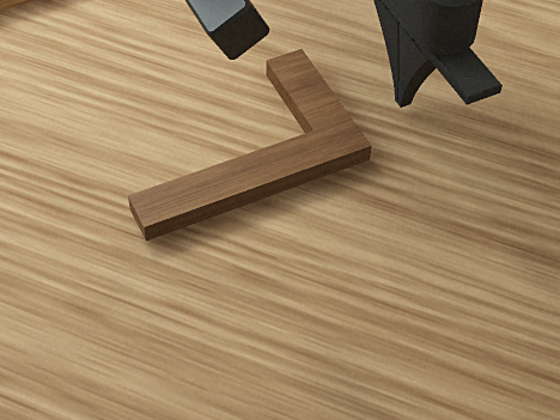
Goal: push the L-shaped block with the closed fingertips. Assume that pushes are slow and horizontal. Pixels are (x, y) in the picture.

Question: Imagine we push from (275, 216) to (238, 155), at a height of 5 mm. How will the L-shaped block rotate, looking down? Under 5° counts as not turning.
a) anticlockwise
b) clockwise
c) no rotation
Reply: b
